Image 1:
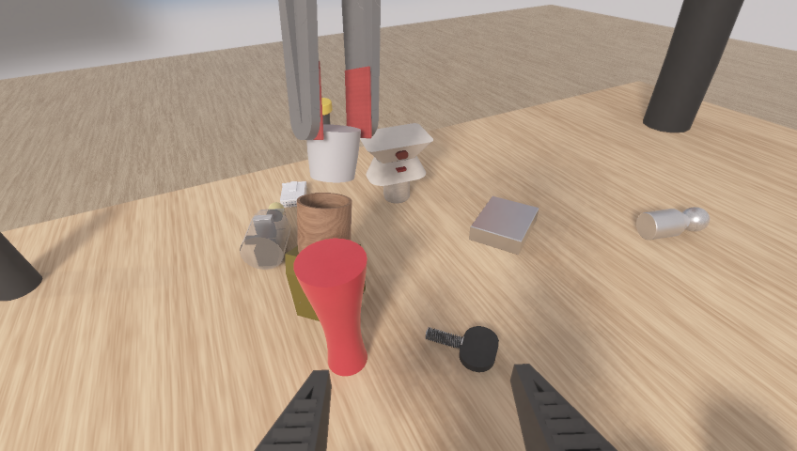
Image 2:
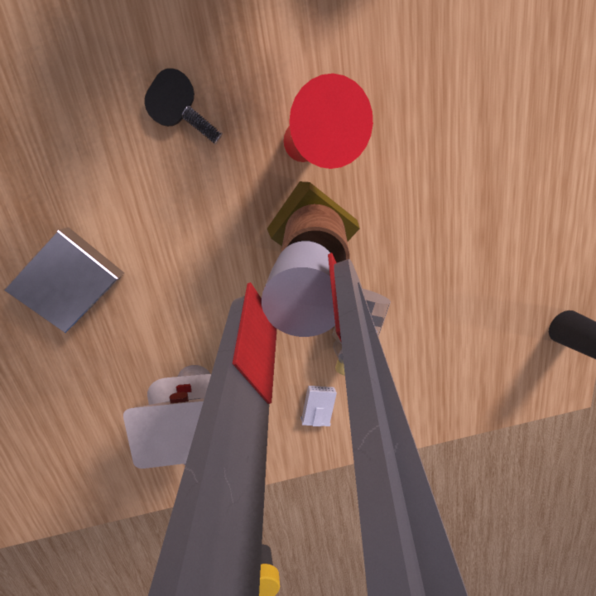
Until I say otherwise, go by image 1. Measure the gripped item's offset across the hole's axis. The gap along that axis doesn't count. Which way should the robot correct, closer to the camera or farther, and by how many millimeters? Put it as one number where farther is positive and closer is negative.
+2.4 mm
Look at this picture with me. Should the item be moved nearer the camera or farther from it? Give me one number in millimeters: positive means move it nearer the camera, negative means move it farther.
-2.4 mm
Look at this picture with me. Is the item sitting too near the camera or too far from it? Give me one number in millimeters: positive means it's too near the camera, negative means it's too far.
+2.4 mm
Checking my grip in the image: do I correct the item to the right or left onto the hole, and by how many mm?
Left, 4.3 mm
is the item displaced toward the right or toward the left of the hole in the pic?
toward the right
